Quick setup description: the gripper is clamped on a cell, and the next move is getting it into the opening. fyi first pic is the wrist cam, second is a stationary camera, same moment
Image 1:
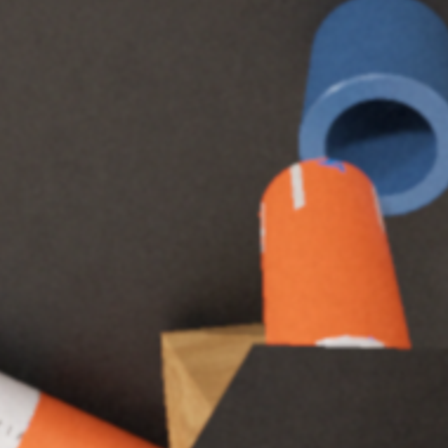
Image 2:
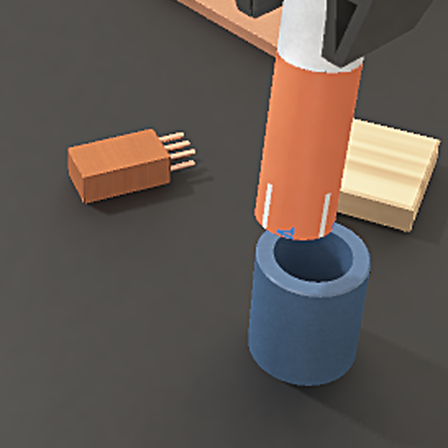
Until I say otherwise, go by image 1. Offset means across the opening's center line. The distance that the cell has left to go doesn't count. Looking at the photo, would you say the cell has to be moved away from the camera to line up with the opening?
No
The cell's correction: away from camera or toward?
Toward the camera.
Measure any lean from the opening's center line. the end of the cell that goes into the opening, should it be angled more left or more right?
right
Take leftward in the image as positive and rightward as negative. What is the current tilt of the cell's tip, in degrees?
7°
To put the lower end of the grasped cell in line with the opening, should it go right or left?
Right
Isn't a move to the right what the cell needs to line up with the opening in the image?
Yes
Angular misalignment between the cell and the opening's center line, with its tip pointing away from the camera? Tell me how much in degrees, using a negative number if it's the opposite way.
+4
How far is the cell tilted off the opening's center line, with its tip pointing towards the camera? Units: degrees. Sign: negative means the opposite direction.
-4
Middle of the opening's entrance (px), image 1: [381, 148]
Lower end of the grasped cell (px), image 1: [319, 209]
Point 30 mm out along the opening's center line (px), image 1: [377, 298]
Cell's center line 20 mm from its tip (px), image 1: [333, 312]
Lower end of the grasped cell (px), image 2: [294, 218]
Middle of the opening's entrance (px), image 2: [313, 254]
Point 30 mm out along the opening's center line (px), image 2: [328, 130]
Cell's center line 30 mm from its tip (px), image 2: [317, 72]
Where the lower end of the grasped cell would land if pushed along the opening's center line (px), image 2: [288, 272]
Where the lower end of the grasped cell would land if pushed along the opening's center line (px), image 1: [326, 148]
